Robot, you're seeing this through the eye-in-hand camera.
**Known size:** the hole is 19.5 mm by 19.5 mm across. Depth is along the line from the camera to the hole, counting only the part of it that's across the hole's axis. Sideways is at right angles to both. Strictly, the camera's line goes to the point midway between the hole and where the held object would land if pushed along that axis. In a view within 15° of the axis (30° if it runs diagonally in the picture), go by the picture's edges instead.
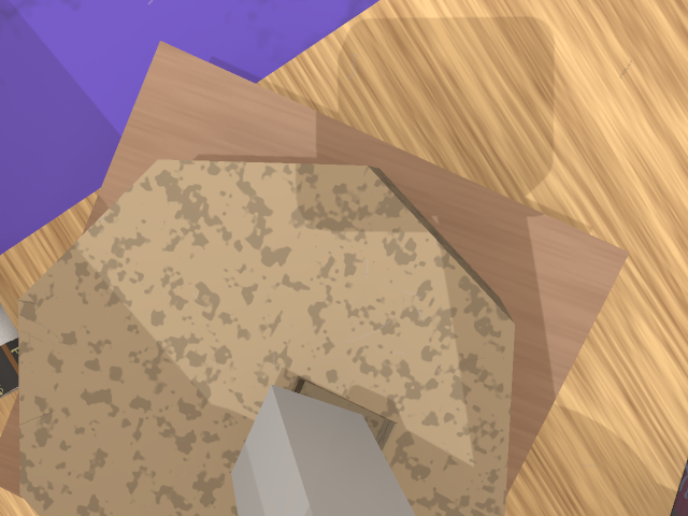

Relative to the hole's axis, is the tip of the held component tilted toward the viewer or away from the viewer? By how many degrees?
2° toward

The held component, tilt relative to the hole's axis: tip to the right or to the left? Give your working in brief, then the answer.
Tip at (296, 441)
20 mm back along its center line: (317, 503)
If it were straight, that would be at (274, 483)
The difference has a component of 47.8 px to the right
At about 6.55 px/mm, that's 47.8 / 6.55 = 7.3 mm
Its back end leans asin(7.3 / 20) = 21° that way, so its tip points to the left
Answer: Left

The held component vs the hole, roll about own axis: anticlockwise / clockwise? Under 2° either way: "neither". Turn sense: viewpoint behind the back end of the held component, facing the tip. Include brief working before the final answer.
Across its tip, its midline runs from (254, 428) to (336, 453)
Matched to the hole, that would run from (254, 428) to (336, 453)
So it's rolled about 0°
Answer: neither

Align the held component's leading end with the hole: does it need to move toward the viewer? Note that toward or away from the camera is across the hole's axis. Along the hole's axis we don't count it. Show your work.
Tip at (296, 441), hole at (325, 447)
Gap along the axis ≈ 7.7 mm
Pushed straight in, it lands at (303, 427)
Its miss has a component of 8.4 px toward the viewer
Scale that way ≈ 5.15 px/mm
Offset = 8.4 / 5.15 = 1.6 mm
Answer: No

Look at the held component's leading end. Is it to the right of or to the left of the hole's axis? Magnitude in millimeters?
5.3 mm left

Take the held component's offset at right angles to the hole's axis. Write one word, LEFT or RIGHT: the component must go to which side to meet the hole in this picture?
RIGHT
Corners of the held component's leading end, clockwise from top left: (273, 388), (355, 415), (318, 491), (236, 467)
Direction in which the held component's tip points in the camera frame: [-0.22, -0.27, 0.94]
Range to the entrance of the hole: 15.3 cm
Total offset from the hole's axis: 5.5 mm
